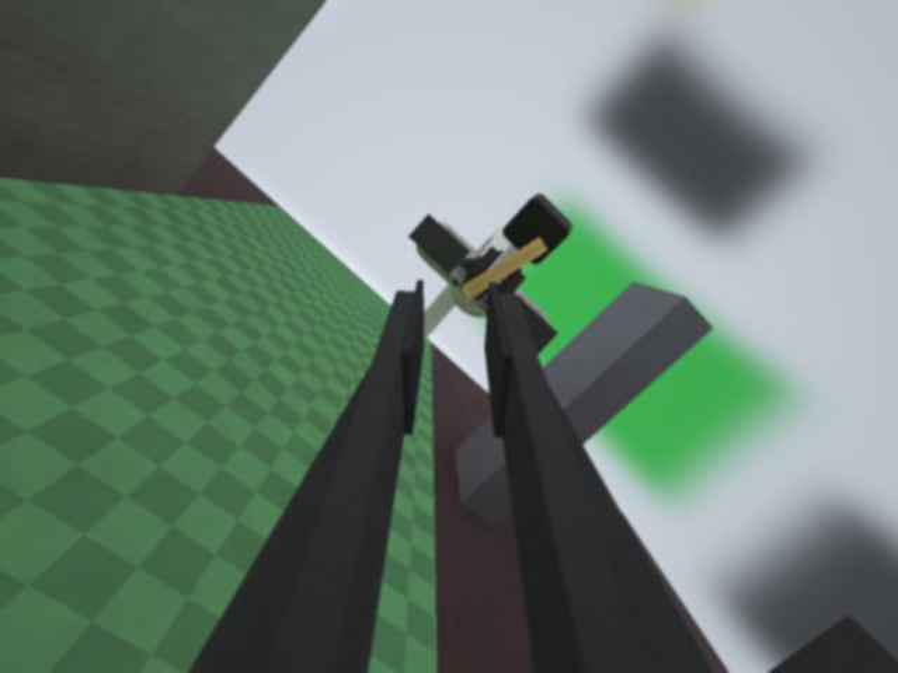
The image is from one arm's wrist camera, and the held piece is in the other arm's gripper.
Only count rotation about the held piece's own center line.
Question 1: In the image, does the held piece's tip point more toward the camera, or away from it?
Toward
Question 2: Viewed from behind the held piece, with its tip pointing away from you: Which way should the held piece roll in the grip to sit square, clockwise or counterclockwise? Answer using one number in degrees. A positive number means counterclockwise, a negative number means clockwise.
-15
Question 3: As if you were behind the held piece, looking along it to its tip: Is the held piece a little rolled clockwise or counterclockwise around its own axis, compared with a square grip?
Counterclockwise
